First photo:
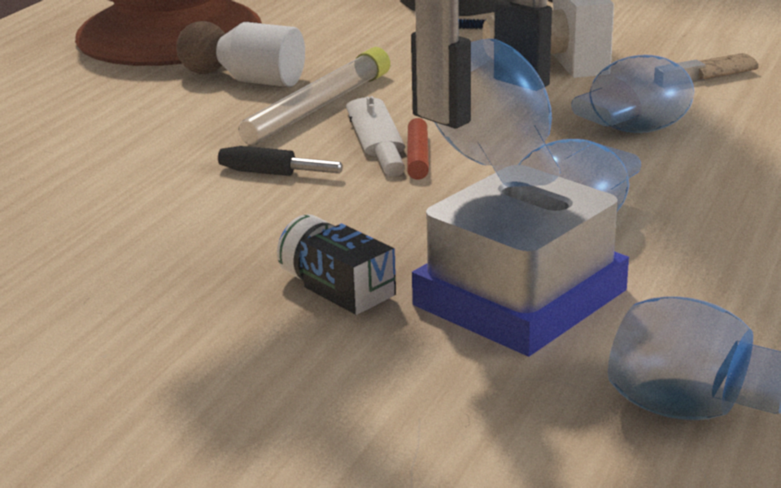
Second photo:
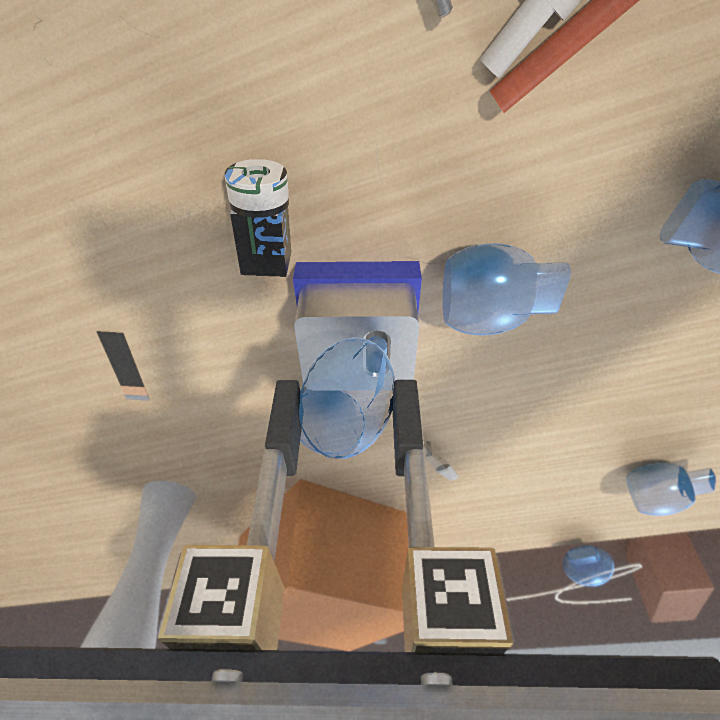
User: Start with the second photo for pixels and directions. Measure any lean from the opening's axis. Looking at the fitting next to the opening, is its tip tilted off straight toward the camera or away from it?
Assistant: Its tip is tilted off away from the camera.

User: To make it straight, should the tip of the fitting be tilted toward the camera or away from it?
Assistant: The tip should be tilted 22° toward the camera.

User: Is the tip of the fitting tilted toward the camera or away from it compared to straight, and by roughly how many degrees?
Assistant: Away from the camera, 22°

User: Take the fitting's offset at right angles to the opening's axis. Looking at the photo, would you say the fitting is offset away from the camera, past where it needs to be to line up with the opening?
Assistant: No

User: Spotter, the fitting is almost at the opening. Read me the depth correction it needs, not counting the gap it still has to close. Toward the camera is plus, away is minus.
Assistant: -1.0 mm

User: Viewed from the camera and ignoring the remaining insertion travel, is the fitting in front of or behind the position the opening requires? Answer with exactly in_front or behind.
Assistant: in_front

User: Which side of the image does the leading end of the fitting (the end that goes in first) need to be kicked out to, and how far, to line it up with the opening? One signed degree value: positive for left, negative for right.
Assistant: 19°

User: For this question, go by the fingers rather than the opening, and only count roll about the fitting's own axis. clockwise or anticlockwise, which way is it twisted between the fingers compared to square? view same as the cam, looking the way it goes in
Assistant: clockwise
